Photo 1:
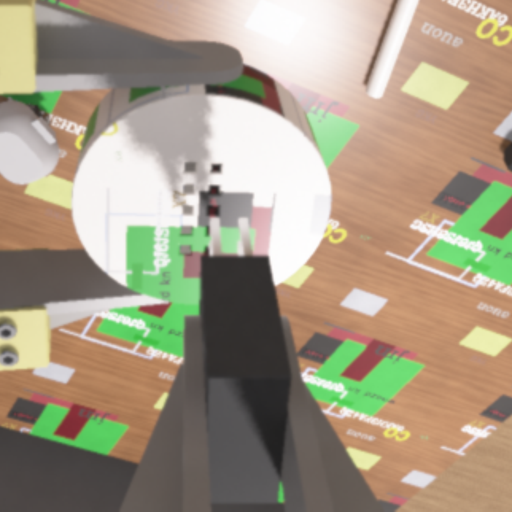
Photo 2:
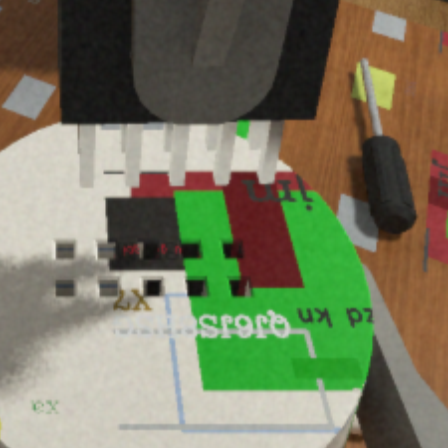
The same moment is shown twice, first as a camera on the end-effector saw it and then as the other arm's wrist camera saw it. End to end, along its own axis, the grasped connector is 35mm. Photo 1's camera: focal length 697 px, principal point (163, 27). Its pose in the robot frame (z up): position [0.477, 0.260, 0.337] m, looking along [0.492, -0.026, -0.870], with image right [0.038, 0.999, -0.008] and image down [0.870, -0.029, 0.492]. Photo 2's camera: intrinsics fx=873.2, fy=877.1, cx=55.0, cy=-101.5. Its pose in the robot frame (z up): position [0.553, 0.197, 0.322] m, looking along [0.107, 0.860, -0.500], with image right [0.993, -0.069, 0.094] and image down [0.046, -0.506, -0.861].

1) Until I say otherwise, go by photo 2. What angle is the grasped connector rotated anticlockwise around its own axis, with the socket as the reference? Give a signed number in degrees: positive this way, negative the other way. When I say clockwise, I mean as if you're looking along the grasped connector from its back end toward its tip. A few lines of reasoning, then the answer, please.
Across its tip, its midline runs from (78, 165) to (266, 160)
Matched to the socket, that would run from (78, 163) to (267, 163)
So it's rolled about 2° anticlockwise
=> +2
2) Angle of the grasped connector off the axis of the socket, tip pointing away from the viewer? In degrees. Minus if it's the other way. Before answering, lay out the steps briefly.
Tip at (172, 163)
10 mm back along its center line: (179, 98)
If it were straight, that would be at (179, 98)
The difference has a component of 0.0 px toward the viewer
At about 6.33 px/mm, that's 0.0 / 6.33 = 0.0 mm
Its back end leans asin(0.0 / 10) = 0° that way
=> 0
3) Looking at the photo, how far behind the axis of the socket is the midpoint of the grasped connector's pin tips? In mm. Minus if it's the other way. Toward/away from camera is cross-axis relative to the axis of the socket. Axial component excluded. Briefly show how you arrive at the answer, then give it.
Photo 2: tip at (172, 163), socket at (150, 267)
Photo 1: tip at (226, 265), socket at (200, 210)
Let g be the gap along the axis, d the offset away from photo 2's camera, and s the offset to the right in photo 2
s ≈ 1.5 mm
In photo 2 it looks 11.4 mm out along the axis: 0.6 g + 0.8 d - 0.01 s = 11.4
In photo 1 it looks 4.2 mm across the axis (right is positive): 0.96 d - 0.27 s = 4.2
Solving: g = 12.6 mm, d = 4.8 mm
=> +4.8
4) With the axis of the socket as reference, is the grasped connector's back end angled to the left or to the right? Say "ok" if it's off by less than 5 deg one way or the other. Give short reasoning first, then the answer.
Tip at (172, 163)
10 mm back along its center line: (179, 98)
If it were straight, that would be at (179, 98)
The difference has a component of 0.0 px to the right
At about 9.21 px/mm, that's 0.0 / 9.21 = 0.0 mm
Its back end leans asin(0.0 / 10) = 0° that way
=> ok
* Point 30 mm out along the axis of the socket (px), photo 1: (207, 332)
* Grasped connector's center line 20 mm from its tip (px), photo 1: (235, 356)
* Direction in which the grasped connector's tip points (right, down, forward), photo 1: [0.01, -0.41, 0.91]
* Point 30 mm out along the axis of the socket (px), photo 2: (166, 73)
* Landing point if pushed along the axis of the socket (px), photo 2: (166, 235)
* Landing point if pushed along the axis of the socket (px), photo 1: (222, 220)
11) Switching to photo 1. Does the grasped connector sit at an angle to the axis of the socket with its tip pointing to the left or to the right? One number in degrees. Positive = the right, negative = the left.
0
